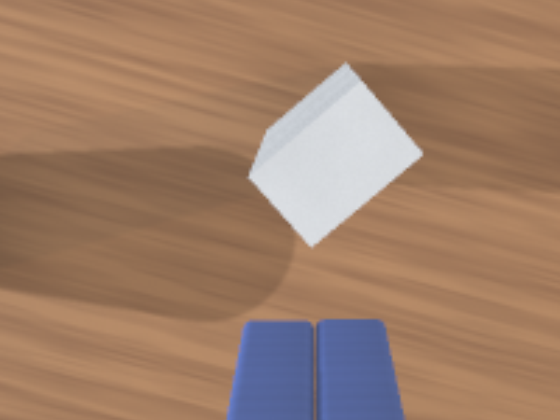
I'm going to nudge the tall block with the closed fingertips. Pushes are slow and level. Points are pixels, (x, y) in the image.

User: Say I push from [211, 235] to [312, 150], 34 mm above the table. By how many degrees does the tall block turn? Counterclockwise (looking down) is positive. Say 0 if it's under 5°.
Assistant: 0
